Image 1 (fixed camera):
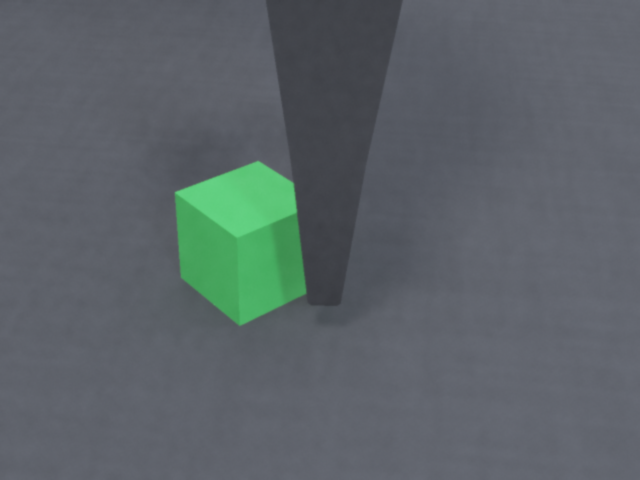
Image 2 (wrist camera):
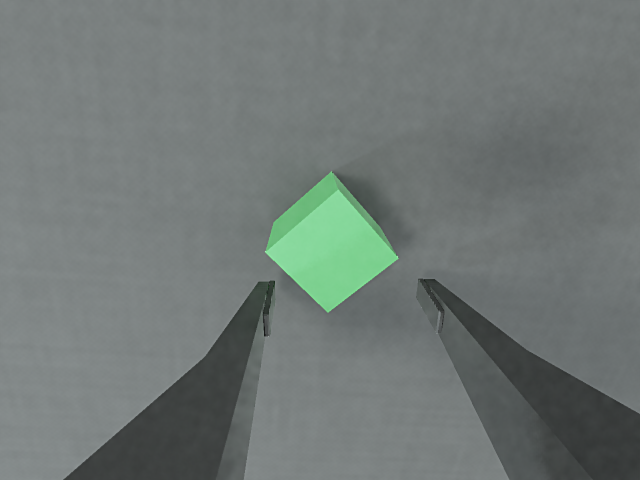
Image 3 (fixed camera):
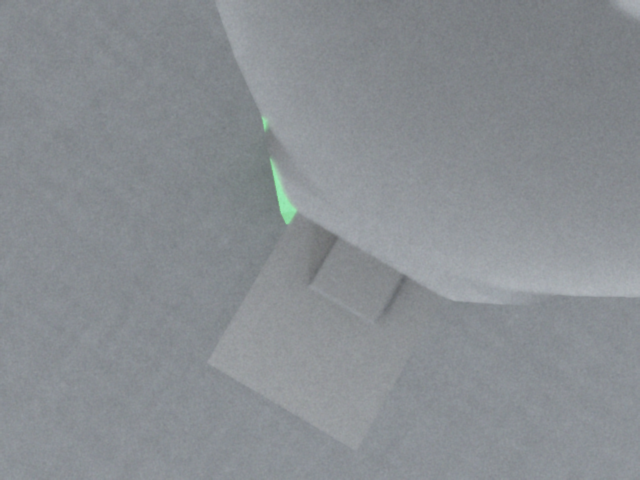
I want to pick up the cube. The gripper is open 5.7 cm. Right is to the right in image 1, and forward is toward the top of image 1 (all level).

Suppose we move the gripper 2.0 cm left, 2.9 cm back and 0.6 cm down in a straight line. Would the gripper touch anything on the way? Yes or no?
Yes
